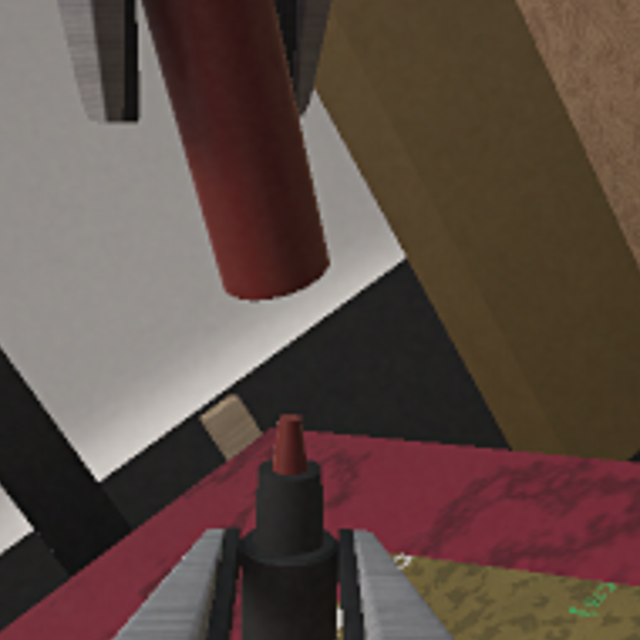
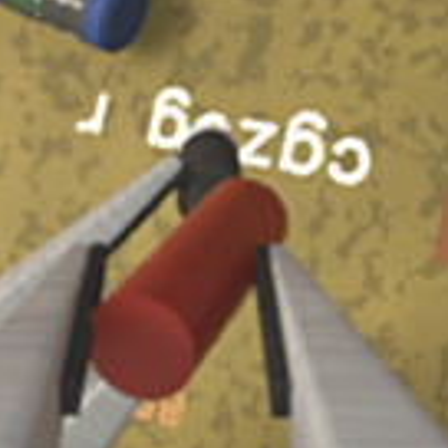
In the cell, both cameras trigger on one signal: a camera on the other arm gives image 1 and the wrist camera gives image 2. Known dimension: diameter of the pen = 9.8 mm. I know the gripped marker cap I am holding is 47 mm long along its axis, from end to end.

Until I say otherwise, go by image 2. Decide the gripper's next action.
Swing the gripped marker cap's rear end 19.1° right, pivoting on its leading end. Move the gripped marker cap 6 mm left and 8 mm farther from the camera. Then push it straight on.
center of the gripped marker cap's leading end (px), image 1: [276, 274]
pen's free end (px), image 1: [290, 417]
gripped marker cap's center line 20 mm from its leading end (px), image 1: [239, 126]
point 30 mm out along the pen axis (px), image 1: [291, 182]
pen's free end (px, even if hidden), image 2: [212, 232]
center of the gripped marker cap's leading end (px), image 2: [245, 220]
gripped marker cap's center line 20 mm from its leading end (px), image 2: [207, 266]
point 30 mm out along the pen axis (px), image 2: [215, 299]
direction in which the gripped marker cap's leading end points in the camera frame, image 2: [0.32, -0.37, 0.87]
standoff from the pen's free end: 17 mm
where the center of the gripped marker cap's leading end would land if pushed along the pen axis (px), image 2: [241, 187]
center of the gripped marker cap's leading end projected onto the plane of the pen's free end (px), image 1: [276, 395]
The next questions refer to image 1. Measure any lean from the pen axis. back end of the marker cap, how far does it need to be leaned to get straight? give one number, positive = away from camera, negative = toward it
+13.9°
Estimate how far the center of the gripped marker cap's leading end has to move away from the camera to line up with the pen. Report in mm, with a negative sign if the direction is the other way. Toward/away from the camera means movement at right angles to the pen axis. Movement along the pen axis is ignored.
-10
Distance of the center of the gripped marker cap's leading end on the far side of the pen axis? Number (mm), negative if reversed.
10
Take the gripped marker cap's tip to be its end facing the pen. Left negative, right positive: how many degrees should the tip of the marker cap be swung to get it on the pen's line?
-13.2°
